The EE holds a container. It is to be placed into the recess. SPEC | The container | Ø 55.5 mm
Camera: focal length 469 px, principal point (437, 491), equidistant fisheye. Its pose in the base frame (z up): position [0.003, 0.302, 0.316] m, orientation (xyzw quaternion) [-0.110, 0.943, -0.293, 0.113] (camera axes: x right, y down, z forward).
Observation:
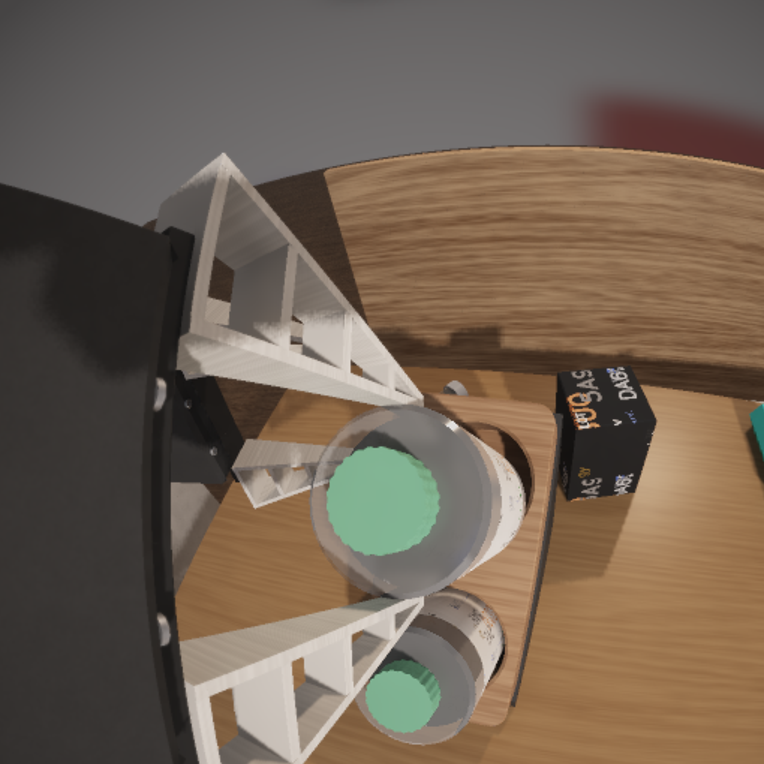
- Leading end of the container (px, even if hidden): (467, 503)
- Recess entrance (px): (470, 482)
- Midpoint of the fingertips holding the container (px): (416, 501)
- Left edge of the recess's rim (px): (412, 482)
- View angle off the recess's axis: 12°
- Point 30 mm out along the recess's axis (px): (455, 482)
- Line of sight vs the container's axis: 12°
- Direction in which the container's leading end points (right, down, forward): [0.28, 0.03, 0.96]
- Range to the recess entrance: 23.3 cm
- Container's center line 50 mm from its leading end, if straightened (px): (438, 508)
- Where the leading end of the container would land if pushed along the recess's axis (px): (472, 502)
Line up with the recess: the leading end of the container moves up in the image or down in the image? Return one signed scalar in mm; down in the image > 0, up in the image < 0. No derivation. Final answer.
-10
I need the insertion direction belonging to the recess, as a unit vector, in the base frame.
[0.00, -0.60, -0.80]
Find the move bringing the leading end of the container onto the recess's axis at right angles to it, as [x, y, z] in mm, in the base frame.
[2.4, -7.7, 5.8]
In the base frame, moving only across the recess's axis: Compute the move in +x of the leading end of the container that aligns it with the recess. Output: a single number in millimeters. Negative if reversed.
+2
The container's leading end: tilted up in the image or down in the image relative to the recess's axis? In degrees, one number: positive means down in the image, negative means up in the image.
+3
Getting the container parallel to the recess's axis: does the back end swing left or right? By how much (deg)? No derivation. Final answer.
0°
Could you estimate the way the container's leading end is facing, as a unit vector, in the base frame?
[0.00, -0.56, -0.83]
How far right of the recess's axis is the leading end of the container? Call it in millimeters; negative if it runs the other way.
+1
